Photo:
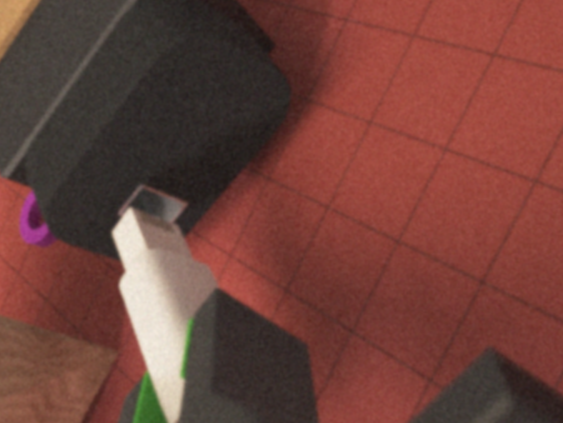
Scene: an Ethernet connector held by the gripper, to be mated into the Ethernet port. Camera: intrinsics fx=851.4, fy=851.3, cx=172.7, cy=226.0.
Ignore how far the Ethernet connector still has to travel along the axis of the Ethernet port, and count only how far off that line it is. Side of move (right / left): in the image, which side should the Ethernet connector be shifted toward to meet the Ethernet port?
Right

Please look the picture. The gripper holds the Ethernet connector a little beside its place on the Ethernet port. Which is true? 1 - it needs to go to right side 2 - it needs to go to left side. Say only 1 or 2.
1

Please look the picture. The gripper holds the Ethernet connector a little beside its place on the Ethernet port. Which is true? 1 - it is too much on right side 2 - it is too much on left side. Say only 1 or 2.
2

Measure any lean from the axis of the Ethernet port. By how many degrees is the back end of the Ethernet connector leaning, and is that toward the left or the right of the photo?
3°, toward the left.

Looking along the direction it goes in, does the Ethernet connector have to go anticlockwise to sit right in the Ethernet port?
No

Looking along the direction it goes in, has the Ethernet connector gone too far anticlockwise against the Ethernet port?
Yes

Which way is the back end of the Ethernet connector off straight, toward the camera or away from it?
Toward the camera, by 6°.

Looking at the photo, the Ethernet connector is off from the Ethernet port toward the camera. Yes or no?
Yes
